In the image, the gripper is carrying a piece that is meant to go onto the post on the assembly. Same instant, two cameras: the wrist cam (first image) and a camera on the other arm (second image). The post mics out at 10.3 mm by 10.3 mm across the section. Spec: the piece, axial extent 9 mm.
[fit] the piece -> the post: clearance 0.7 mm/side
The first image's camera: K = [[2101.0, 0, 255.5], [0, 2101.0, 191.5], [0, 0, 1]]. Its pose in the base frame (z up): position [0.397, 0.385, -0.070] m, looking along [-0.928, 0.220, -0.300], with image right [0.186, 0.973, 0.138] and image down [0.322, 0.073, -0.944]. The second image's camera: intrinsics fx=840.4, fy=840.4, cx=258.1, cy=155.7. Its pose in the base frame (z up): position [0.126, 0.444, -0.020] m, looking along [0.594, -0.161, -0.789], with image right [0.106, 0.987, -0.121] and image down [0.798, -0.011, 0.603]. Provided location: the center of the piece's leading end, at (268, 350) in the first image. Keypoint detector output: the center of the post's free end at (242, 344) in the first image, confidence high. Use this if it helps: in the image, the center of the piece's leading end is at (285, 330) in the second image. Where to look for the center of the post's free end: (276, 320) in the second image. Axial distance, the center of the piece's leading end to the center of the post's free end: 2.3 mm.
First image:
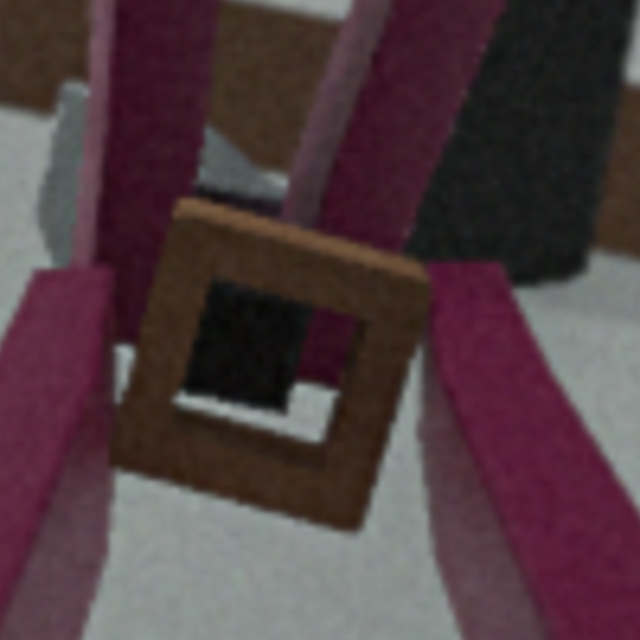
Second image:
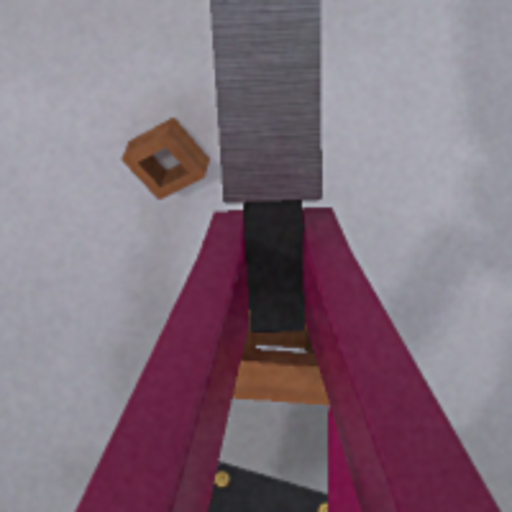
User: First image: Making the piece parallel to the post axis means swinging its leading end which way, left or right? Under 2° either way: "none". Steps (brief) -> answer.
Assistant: Leading end at (268, 350)
10 mm back along its center line: (268, 377)
If it were straight, that would be at (291, 381)
The difference has a component of 22.8 px left
At about 13.69 px/mm, that's 22.8 / 13.69 = 1.7 mm
Its rear end leans asin(1.7 / 10) = 10° that way, so its leading end points right
Answer: Left
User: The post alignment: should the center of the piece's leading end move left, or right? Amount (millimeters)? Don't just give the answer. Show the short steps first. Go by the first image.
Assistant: Leading end at (268, 350), post at (242, 344)
Gap along the axis ≈ 2.3 mm
Pushed straight on, it lands at (263, 343)
Its miss has a component of 20.7 px right
Scale that way ≈ 12.71 px/mm
Offset = 20.7 / 12.71 = 1.6 mm
Answer: 1.6 mm left
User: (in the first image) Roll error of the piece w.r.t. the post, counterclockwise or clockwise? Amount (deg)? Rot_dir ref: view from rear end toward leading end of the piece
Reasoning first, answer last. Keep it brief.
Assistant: Across its leading end, its midline runs from (145, 315) to (390, 384)
Matched to the post, that would run from (144, 319) to (391, 380)
So it's rolled about 2° clockwise
Answer: 2° clockwise
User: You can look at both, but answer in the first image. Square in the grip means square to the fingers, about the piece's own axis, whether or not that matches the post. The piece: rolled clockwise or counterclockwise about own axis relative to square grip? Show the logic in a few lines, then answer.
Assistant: Across its leading end, its midline runs from (145, 315) to (390, 384)
Square in the fingers, that would run from (140, 351) to (395, 348)
So it's rolled about 16° clockwise
Answer: Clockwise
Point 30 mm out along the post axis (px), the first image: (316, 448)
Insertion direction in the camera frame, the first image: [-0.16, -0.15, 0.98]
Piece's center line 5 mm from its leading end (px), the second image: (281, 350)
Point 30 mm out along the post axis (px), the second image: (281, 433)
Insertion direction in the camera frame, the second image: [-0.04, -0.89, -0.45]
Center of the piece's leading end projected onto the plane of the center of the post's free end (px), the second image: (285, 321)
